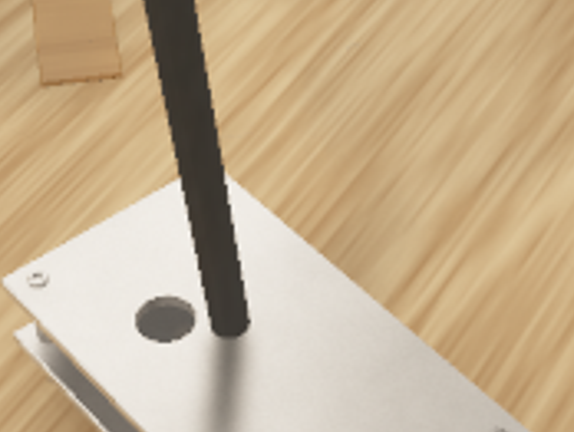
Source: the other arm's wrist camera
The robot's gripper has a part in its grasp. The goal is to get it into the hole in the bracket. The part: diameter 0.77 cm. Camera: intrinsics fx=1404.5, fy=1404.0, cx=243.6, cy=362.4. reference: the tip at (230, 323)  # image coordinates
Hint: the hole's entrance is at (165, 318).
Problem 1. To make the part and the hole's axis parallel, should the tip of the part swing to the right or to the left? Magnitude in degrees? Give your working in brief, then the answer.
Tip at (230, 323)
50 mm back along its center line: (192, 122)
If it were straight, that would be at (220, 125)
The difference has a component of 27.7 px to the left
At about 6.09 px/mm, that's 27.7 / 6.09 = 4.5 mm
Its top leans asin(4.5 / 50) = 5° that way, so its tip points to the right
=> left, 5°
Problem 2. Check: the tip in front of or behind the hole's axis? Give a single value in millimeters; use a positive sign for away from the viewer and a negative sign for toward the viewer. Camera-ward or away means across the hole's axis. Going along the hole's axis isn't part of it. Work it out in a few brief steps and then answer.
Tip at (230, 323), hole at (165, 318)
Gap along the axis ≈ 0.5 mm
Pushed straight in, it lands at (230, 325)
Its miss has a component of 11.4 px toward the viewer
Scale that way ≈ 3.94 px/mm
Offset = 11.4 / 3.94 = 2.9 mm
=> -2.9
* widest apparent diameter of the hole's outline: 62 px
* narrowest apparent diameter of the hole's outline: 47 px
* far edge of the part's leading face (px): (228, 308)
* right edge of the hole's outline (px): (196, 316)
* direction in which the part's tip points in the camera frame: [0.12, 0.64, 0.76]
